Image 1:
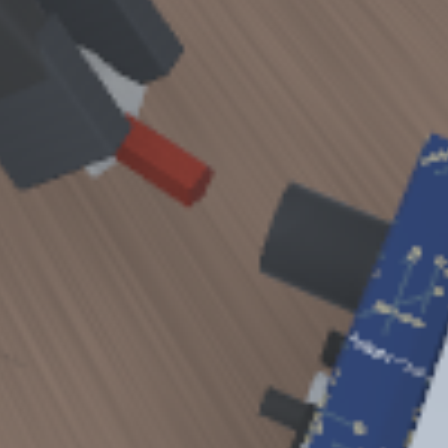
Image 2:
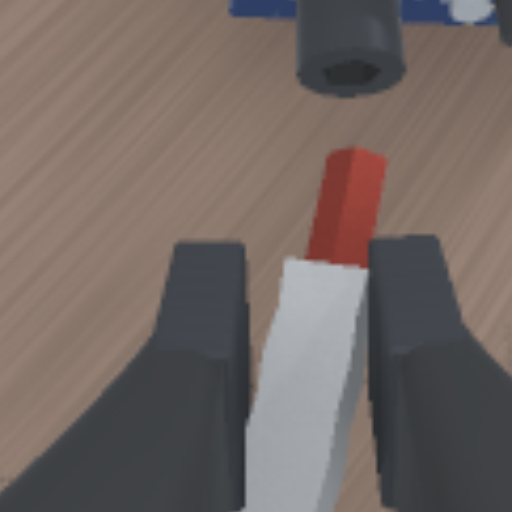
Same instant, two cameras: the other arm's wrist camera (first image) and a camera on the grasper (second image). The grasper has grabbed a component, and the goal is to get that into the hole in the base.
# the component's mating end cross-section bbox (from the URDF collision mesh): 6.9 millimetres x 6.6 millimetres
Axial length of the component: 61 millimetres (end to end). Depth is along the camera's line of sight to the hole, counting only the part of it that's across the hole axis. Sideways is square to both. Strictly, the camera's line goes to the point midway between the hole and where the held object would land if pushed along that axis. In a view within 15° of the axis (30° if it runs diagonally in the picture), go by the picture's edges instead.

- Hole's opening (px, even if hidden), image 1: (276, 226)
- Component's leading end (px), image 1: (201, 186)
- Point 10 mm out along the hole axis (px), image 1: (212, 199)
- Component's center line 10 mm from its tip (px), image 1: (147, 150)
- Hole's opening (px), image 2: (351, 73)
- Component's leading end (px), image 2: (359, 158)
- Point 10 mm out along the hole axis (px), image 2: (355, 148)
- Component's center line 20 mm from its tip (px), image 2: (325, 322)
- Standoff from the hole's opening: 12.0 mm
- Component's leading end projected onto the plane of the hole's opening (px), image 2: (353, 67)
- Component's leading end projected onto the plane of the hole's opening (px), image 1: (277, 219)

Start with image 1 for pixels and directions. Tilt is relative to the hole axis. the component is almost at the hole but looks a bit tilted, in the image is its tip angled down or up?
its tip is angled down.

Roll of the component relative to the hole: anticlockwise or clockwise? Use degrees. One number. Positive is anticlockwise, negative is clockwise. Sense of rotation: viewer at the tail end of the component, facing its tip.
17

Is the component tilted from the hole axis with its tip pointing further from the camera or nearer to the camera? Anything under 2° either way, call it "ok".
Nearer

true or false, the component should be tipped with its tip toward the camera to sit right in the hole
false
